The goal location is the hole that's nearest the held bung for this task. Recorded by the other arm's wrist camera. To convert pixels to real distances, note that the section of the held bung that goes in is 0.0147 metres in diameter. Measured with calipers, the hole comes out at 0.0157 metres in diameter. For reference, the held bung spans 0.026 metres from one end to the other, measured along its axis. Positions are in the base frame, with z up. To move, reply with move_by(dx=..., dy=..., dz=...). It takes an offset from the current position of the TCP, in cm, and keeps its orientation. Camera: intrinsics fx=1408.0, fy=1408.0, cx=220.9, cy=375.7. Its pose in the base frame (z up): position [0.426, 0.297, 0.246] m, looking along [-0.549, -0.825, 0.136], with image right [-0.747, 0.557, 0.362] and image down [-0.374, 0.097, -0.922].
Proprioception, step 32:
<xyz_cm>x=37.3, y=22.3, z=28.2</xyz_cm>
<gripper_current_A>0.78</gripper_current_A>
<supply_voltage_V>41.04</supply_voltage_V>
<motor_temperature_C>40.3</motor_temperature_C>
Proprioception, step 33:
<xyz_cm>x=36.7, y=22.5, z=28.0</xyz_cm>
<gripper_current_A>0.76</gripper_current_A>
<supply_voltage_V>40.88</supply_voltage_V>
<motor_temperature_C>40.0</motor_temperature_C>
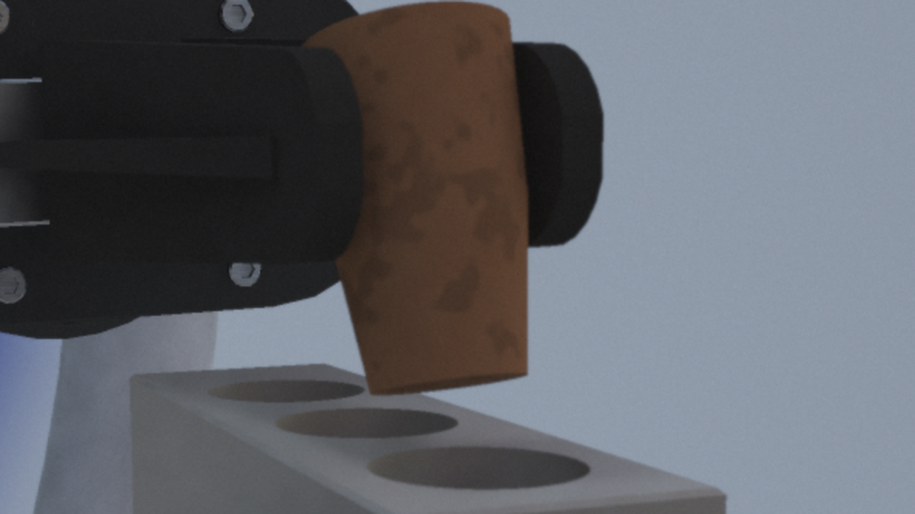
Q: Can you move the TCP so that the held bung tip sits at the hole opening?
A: move_by(dx=-0.3, dy=0.3, dz=-0.5)
